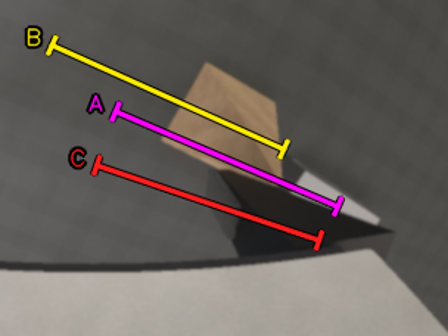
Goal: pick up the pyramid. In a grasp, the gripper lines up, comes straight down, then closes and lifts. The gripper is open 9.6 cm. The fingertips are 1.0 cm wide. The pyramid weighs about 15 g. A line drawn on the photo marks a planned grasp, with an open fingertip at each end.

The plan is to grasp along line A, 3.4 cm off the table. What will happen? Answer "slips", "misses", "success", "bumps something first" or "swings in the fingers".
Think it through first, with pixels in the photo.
Open fingertips: (115, 111) and (337, 206)
Way in: clear.
The fingers overlap it by 2.1 cm from their tips.
Width at the pads: 1.4 cm
Once gripped, the pads press on it about 15° from head-on.
Weight: about 15 g
Center of mass: (231, 133), 0.4 cm horizontally from the middle of where it's gripped
The pads can hold that.
Answer: success
